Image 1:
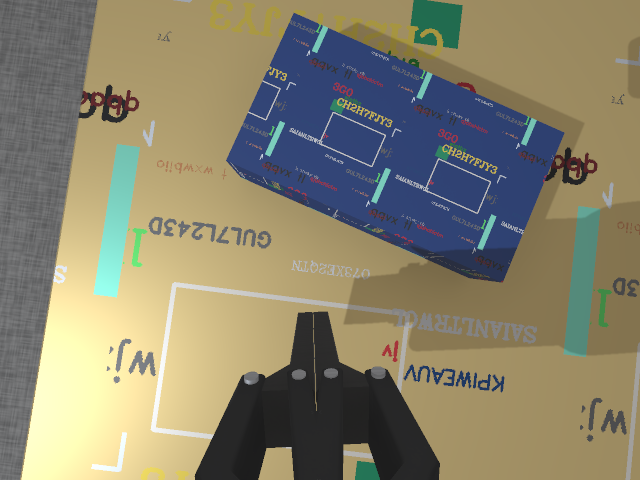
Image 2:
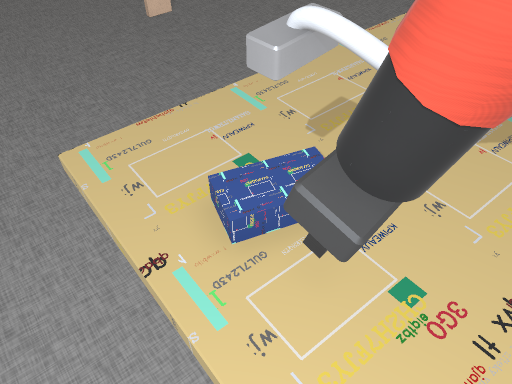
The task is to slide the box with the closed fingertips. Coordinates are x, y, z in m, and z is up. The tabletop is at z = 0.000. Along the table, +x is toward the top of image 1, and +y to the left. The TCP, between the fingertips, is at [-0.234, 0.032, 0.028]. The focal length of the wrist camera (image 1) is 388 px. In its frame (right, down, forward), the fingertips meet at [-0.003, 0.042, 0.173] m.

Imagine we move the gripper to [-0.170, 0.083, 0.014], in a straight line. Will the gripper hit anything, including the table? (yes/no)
no
